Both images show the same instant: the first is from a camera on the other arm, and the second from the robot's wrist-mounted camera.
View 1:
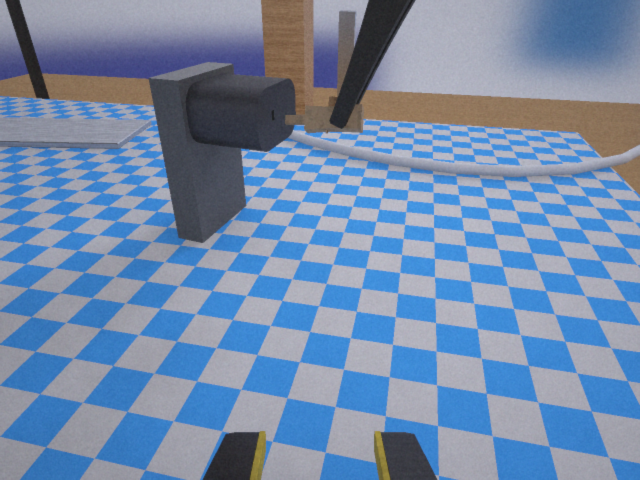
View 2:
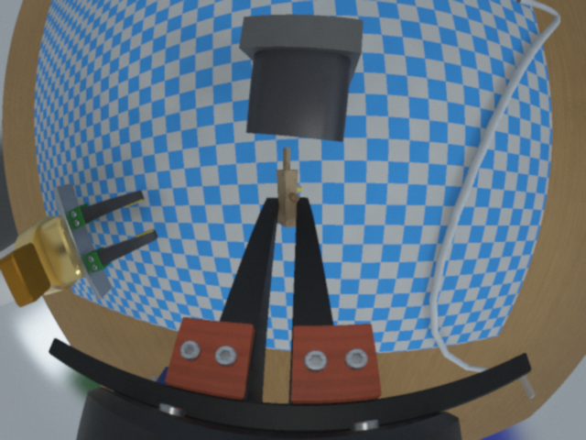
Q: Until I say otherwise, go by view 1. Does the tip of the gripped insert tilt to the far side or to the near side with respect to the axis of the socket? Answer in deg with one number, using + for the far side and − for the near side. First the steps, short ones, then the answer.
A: If it were straight, the gripped insert would be seen about 66° from end-on
It's seen about 72° from end-on
Its tail end leans 72 - 66 = 6° to the far side, so its tip points to the near side
Final answer: -6
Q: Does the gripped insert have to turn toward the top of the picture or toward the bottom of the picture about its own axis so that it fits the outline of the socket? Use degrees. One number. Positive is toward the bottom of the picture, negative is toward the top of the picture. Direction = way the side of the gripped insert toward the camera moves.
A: 33
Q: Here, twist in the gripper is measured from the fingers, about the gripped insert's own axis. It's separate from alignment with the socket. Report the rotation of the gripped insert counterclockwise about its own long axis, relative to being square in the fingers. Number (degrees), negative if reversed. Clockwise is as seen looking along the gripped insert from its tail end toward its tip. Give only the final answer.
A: -27
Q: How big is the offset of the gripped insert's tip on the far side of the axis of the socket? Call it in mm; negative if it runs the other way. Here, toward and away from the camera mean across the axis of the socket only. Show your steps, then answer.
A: View 1: tip at (285,120), socket at (272,115)
View 2: tip at (286,147), socket at (282,135)
Let g be the gap along the axis, d the offset away from view 1's camera, and s the offset downward in view 1
s ≈ 1.2 mm
In view 1 it looks 5.5 mm out along the axis: 0.9 g + 0.43 d = 5.5
In view 2 it looks 2.1 mm across the axis (right is positive): 1.0 d - 0.09 s = 2.1
Solving: g = 5.1 mm, d = 2.2 mm
Final answer: 2.2
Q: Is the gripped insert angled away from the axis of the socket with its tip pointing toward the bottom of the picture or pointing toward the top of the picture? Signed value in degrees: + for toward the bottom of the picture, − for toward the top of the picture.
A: 7
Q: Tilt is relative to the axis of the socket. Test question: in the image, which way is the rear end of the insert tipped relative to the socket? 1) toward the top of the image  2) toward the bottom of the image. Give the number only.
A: 1
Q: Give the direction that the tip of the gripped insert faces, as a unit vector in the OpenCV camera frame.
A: [-0.97, -0.05, 0.24]
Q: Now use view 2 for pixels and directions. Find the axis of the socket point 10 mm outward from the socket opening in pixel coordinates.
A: (280,159)
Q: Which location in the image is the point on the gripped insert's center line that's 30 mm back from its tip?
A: (287,219)
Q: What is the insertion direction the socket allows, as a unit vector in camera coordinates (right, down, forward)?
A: [0.09, -0.94, -0.34]
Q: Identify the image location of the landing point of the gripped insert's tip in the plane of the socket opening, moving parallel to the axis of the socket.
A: (287,135)
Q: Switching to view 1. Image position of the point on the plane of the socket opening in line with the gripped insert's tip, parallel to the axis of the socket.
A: (275,118)
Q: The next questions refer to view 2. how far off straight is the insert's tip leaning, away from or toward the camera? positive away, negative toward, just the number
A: +6°
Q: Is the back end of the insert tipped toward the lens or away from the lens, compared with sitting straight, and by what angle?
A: Toward the lens, 6°
